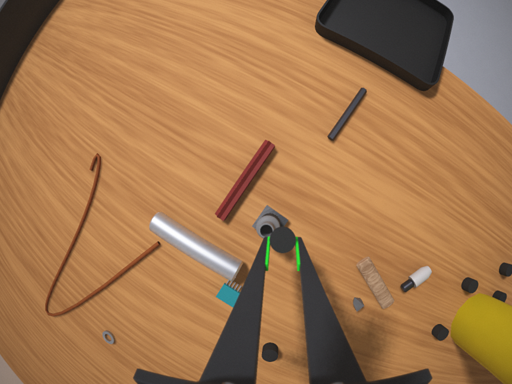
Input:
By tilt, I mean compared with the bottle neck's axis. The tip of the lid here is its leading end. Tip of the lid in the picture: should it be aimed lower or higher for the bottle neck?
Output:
higher

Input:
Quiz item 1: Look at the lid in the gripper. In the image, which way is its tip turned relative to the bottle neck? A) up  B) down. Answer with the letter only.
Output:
B

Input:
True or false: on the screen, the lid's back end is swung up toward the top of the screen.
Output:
True

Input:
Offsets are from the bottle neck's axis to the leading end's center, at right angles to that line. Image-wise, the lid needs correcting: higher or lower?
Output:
Higher

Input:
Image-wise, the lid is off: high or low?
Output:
Low

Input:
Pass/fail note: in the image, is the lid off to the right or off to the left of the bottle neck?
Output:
Off to the right
